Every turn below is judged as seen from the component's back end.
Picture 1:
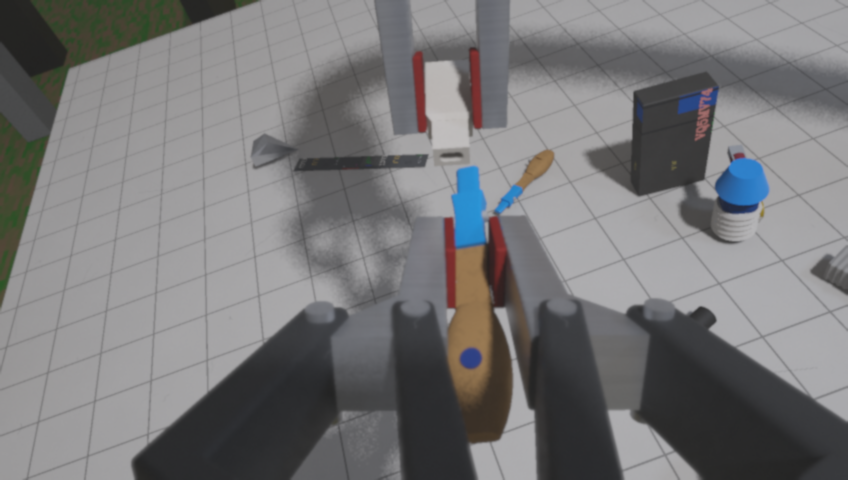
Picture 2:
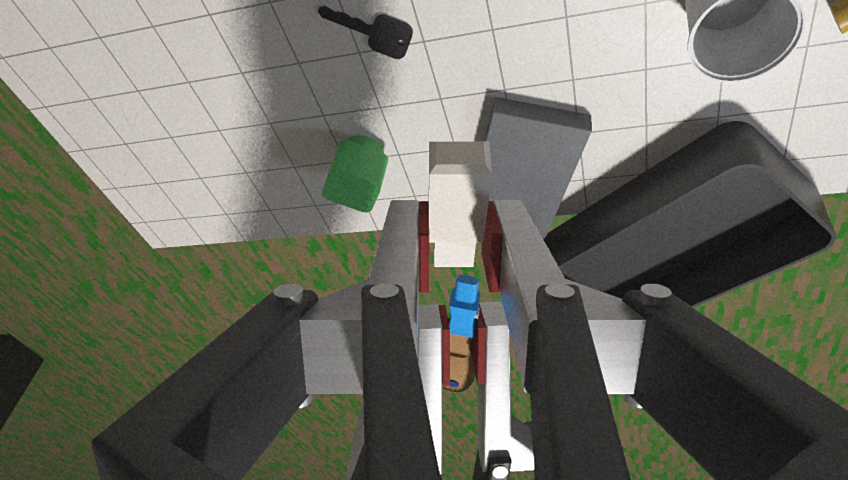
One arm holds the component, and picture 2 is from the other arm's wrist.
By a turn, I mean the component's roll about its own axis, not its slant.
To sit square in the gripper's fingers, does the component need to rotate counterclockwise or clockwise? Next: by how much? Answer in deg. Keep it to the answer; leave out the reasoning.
clockwise, 15.1°
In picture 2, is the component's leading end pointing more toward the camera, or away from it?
toward
